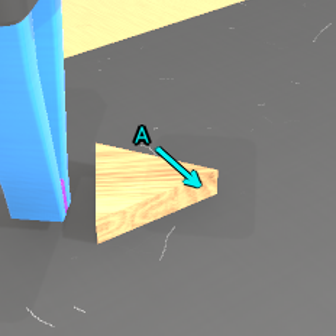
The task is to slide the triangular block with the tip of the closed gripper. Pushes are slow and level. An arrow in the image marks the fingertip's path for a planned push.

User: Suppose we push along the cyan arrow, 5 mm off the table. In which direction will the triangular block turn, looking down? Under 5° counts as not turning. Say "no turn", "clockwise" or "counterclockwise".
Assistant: clockwise
